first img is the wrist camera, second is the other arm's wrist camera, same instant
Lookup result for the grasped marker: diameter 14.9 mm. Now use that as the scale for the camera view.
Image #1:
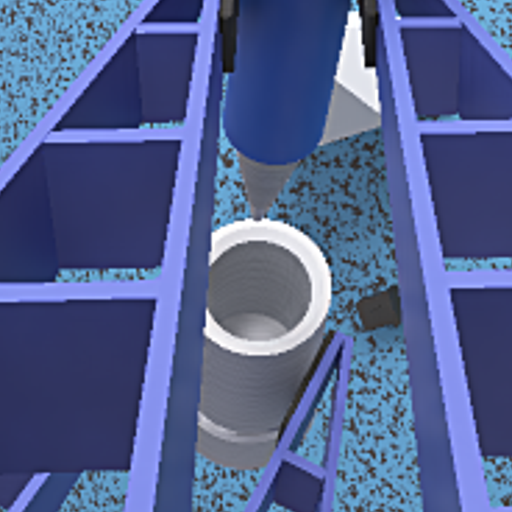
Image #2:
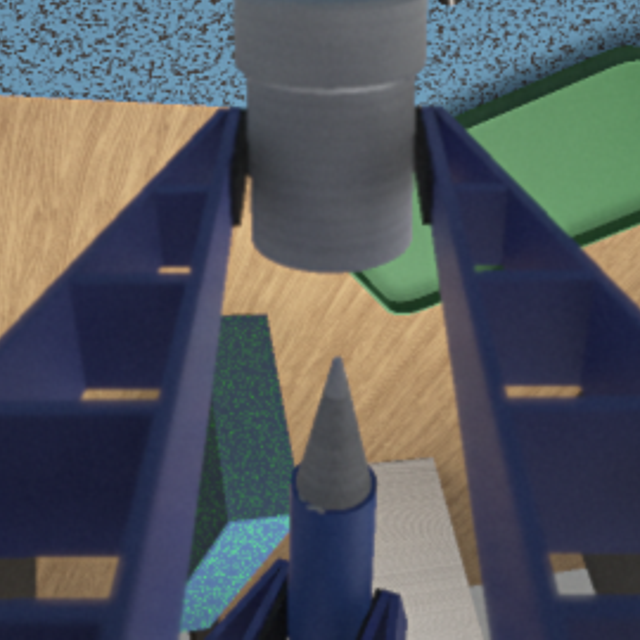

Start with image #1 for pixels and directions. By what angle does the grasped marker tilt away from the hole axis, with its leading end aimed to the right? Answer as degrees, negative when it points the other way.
-2

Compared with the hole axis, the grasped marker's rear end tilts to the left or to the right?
right

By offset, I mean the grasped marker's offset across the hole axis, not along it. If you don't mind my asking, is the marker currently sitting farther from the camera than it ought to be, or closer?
closer

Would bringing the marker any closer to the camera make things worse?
Yes
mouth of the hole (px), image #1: (258, 283)
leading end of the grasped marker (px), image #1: (257, 218)
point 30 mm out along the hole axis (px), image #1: (270, 179)
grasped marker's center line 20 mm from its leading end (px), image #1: (270, 140)
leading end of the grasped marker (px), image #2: (337, 358)
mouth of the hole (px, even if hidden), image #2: (331, 233)
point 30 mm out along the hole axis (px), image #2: (332, 397)
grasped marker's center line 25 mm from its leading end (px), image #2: (333, 484)
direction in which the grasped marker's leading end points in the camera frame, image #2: [0.03, -0.95, -0.31]
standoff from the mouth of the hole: 0.0214 m
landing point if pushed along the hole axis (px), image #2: (337, 239)
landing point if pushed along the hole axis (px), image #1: (249, 290)

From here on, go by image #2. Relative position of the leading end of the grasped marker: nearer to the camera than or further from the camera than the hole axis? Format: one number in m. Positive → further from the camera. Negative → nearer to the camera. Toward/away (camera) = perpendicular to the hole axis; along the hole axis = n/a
-0.0019

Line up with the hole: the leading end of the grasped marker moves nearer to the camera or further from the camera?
further
